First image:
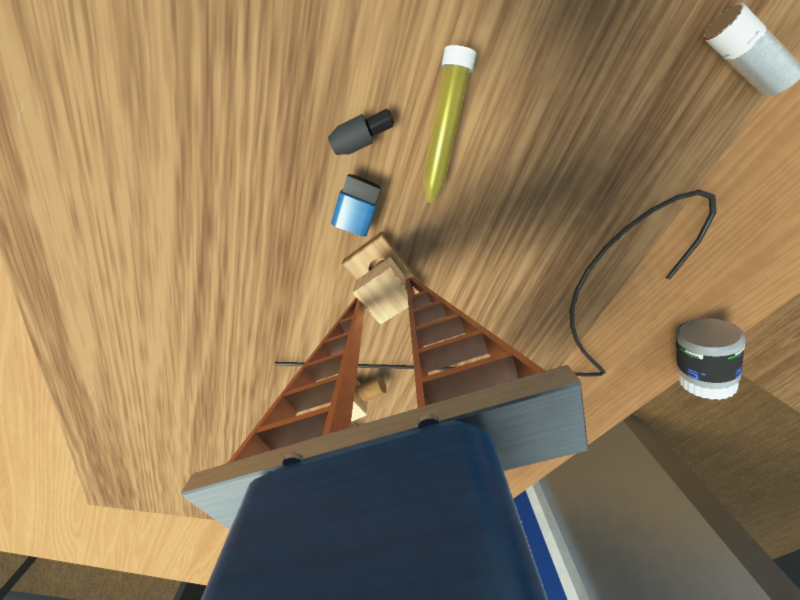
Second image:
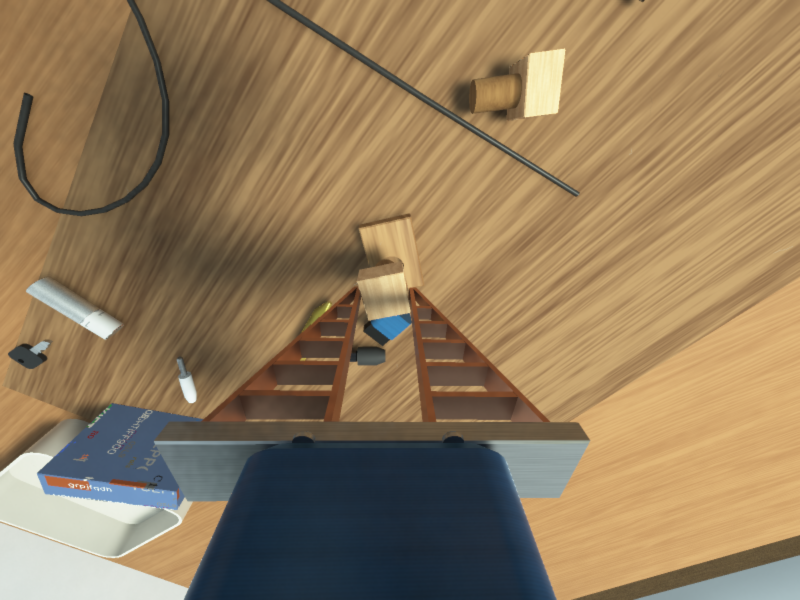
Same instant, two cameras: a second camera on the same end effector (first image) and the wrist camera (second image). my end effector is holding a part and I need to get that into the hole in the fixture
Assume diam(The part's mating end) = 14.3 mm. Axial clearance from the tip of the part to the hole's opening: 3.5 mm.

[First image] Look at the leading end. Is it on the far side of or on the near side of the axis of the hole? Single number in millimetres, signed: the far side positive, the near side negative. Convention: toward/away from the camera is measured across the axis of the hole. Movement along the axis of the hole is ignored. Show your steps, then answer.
The first image: leading end at (386, 269), hole at (380, 269)
The second image: leading end at (386, 269), hole at (392, 267)
Let g be the gap along the axis, d the offset away from the first image's camera, and s the offset to the right in the first image
s ≈ 3.5 mm
In the first image it looks -0.2 mm out along the axis: 0.39 g + 0.92 d - 0.02 s = -0.2
In the second image it looks 1.1 mm out along the axis: 0.37 g - 0.81 d - 0.45 s = 1.1
Solving: g = 3.6 mm, d = -1.7 mm
Final answer: -1.7
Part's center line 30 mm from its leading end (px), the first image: (385, 290)
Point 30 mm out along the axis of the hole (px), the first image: (379, 290)
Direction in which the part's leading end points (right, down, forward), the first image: [-0.03, -0.48, 0.88]
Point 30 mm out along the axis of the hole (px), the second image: (392, 287)
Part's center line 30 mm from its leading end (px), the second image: (385, 290)
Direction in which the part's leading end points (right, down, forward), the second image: [-0.03, -0.48, 0.88]
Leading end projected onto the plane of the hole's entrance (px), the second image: (386, 267)
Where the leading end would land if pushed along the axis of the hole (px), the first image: (386, 267)
